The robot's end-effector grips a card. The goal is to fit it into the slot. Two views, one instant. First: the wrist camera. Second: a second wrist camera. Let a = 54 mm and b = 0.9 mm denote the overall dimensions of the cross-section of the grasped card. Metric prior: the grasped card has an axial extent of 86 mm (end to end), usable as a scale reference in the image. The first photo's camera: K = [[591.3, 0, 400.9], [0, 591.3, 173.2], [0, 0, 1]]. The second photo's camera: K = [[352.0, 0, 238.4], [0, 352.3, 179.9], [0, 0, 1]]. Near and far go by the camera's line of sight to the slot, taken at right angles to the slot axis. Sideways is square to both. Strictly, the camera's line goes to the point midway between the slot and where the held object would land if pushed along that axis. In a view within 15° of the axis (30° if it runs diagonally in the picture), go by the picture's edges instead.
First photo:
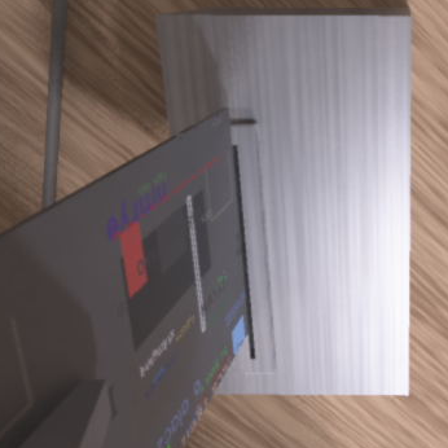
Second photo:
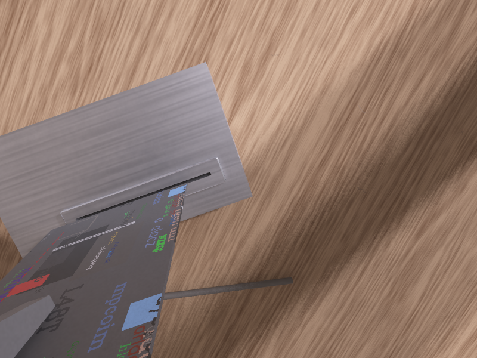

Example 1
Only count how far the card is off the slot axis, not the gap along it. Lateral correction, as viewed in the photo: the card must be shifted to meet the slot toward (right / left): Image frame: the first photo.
Right
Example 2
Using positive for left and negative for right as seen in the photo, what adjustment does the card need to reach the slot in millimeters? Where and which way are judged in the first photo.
-5 mm
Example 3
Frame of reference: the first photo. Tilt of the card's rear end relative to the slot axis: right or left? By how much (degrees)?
3 deg left
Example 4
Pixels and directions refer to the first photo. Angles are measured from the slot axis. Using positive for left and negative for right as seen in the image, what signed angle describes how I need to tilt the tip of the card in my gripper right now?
3°
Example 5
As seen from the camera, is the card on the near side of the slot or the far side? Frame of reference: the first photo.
near
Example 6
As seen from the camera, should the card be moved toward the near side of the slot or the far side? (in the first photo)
far
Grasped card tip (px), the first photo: (237, 226)
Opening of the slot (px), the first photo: (244, 258)
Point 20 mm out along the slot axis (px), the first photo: (218, 303)
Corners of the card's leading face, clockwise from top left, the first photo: (225, 113), (229, 113), (248, 326), (244, 326)
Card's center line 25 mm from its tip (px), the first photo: (191, 280)
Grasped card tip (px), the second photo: (119, 207)
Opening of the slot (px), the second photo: (143, 197)
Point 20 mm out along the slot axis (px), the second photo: (129, 214)
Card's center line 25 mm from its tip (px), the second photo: (98, 237)
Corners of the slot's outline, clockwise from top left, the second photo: (77, 218), (207, 172), (208, 176), (79, 221)
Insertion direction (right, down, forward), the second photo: [-0.05, -0.24, 0.97]
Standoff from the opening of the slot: 2 mm
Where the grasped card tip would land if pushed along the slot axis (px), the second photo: (121, 205)
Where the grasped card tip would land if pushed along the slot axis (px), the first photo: (240, 222)
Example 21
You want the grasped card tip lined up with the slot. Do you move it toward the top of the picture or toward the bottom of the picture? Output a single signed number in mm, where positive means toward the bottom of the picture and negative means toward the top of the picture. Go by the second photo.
-3
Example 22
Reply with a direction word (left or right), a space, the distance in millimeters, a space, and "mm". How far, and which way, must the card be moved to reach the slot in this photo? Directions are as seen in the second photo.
right 8 mm
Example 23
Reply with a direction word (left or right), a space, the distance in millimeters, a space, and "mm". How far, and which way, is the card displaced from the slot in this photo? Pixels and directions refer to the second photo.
left 8 mm
